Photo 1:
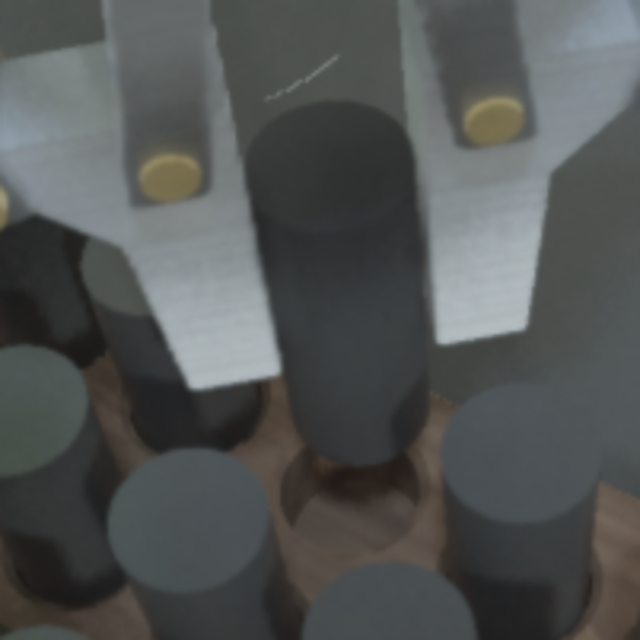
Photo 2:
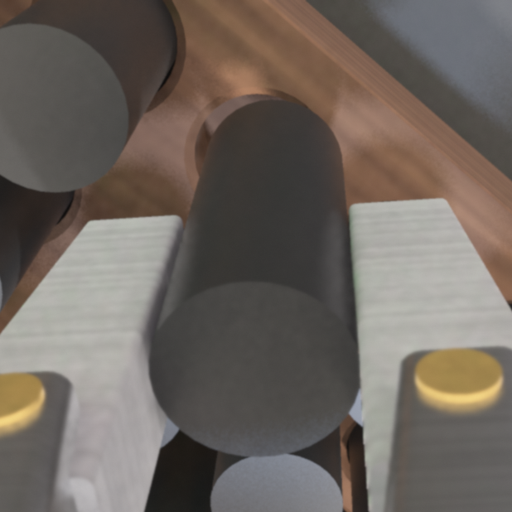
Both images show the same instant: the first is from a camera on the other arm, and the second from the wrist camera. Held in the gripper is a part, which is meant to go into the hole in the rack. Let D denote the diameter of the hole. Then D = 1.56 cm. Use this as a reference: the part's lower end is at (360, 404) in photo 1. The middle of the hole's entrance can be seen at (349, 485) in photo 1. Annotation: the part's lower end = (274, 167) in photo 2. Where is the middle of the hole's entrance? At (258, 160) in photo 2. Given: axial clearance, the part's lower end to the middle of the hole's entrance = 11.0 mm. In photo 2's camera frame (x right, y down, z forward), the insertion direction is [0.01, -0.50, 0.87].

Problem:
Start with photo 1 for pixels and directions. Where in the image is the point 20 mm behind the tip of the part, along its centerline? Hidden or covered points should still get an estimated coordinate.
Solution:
(345, 293)
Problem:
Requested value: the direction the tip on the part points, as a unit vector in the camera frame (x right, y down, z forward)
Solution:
[0.01, 0.60, 0.80]
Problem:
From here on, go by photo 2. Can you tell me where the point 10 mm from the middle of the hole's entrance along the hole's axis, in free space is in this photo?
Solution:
(253, 192)
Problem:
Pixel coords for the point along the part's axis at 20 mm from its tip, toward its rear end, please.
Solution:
(266, 251)
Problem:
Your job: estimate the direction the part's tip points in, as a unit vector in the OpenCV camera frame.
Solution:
[0.01, -0.52, 0.86]
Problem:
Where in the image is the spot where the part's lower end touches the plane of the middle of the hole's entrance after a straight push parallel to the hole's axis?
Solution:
(278, 134)
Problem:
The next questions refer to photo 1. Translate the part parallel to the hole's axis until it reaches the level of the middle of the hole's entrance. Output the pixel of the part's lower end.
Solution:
(368, 457)
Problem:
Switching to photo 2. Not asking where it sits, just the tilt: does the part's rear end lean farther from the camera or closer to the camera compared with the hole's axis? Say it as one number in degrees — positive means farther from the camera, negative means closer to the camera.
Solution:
1
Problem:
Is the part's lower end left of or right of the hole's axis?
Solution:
Right
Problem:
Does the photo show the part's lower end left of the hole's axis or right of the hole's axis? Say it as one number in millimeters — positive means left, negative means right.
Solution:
-2
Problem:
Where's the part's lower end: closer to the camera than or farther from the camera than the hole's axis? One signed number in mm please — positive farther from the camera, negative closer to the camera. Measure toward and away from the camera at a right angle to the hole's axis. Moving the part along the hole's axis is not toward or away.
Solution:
-4
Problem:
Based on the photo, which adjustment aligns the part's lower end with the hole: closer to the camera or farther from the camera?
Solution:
Farther
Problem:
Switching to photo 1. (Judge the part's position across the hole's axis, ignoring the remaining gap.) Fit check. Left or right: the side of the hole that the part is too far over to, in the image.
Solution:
Right
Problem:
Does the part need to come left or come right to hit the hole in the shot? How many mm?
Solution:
Left, 3 mm
